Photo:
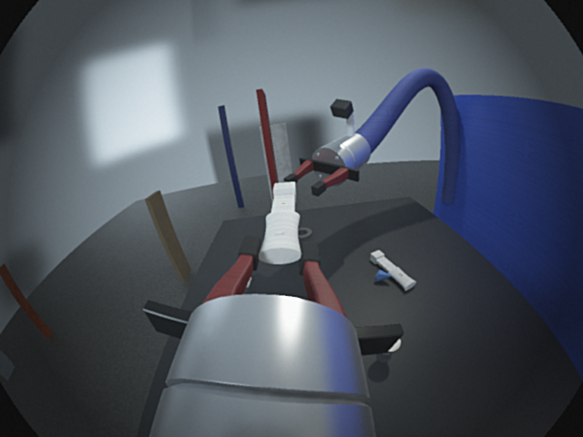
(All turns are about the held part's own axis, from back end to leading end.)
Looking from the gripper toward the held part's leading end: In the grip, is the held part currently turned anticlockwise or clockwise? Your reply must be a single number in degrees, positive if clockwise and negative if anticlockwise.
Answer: -11
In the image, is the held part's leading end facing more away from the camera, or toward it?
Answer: Away
